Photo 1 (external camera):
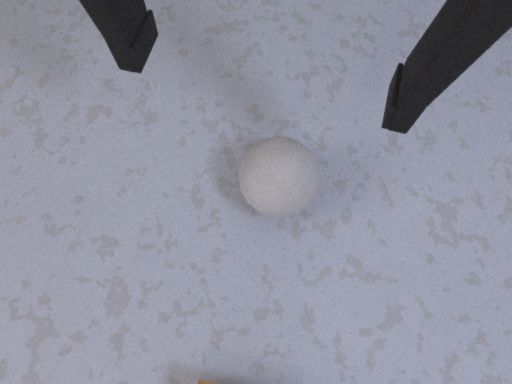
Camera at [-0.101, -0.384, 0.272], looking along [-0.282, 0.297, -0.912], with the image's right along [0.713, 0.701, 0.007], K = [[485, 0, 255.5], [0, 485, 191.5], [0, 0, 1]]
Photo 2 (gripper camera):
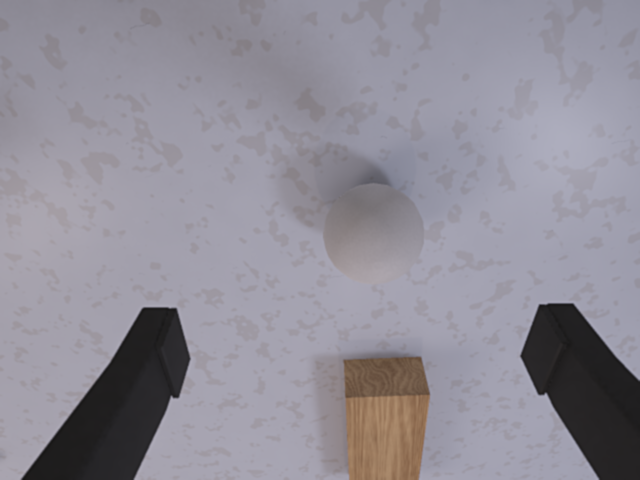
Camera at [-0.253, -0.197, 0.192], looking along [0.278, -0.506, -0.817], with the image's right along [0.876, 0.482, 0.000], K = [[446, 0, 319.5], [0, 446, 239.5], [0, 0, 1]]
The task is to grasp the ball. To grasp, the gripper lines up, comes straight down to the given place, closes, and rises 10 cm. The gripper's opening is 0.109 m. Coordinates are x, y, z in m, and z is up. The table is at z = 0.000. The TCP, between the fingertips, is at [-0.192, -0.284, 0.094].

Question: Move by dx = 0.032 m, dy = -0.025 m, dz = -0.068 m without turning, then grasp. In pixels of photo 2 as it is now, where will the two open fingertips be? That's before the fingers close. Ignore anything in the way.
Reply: [264, 283] and [486, 281]

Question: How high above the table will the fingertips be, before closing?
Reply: 0.026 m

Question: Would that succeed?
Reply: No
